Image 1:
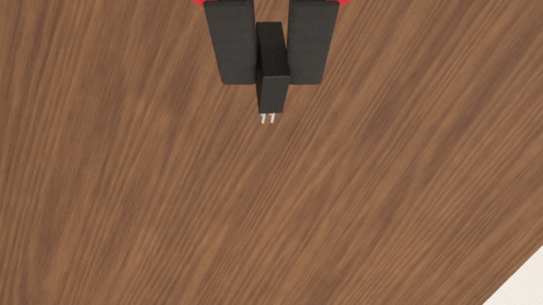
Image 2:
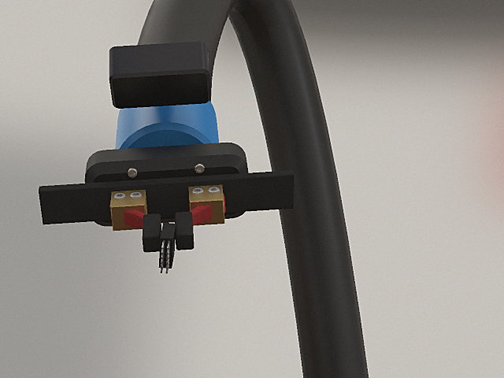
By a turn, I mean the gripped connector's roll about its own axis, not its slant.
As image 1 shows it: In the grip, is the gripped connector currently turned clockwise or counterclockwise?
Counterclockwise
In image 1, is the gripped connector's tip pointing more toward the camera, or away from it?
Away
